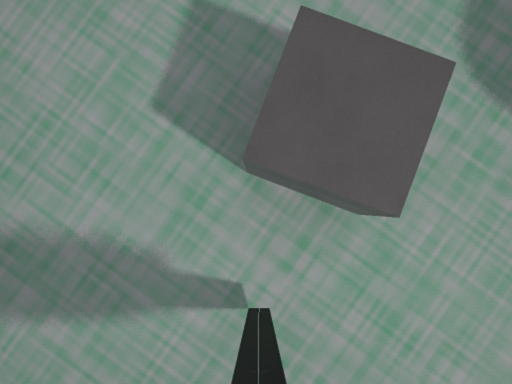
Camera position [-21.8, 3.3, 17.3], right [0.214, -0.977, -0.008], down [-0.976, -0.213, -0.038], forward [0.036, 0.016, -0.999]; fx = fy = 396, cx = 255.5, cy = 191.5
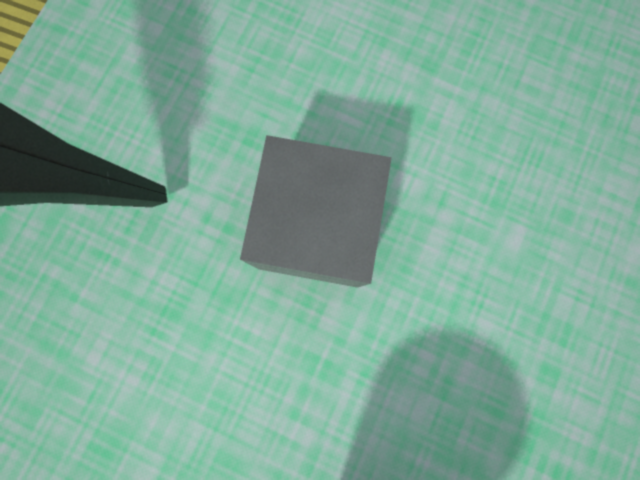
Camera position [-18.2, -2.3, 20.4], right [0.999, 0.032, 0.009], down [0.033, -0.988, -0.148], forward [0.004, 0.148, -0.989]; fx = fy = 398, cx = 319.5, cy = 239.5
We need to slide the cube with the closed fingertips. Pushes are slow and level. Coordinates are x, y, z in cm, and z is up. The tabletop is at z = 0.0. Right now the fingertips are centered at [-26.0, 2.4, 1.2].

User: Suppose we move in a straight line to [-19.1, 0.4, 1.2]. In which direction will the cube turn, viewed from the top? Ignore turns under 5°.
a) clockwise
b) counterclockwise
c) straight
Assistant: b
